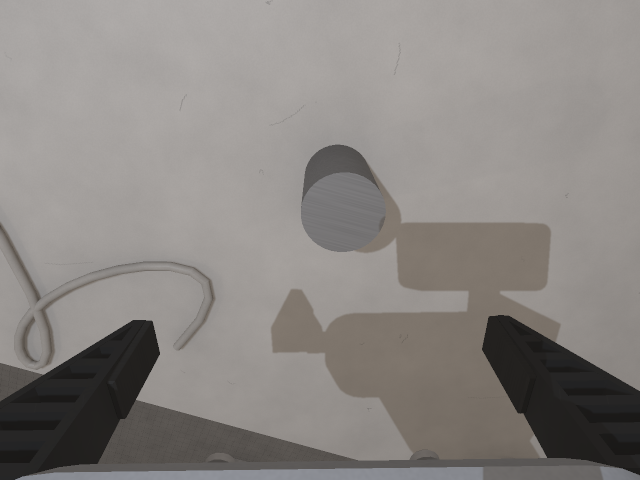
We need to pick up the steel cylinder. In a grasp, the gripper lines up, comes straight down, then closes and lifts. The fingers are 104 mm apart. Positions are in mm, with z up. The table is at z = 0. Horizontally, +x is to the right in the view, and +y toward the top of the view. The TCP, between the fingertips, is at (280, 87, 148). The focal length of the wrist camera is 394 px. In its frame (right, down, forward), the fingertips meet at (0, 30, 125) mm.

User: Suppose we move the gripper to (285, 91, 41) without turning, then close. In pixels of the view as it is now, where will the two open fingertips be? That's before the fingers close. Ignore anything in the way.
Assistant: (235, 207) and (421, 205)

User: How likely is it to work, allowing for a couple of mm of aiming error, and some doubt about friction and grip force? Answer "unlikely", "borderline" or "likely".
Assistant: likely

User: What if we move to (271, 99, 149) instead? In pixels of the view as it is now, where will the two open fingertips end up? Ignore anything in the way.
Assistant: (118, 307) and (463, 303)

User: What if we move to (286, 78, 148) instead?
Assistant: (181, 358) and (499, 354)

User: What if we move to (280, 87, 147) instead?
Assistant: (157, 336) and (484, 331)

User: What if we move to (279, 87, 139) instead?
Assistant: (162, 319) and (469, 315)

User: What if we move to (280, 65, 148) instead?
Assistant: (168, 387) and (473, 383)

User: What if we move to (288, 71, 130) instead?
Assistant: (202, 340) and (479, 337)

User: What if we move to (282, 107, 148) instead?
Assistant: (153, 281) and (504, 276)
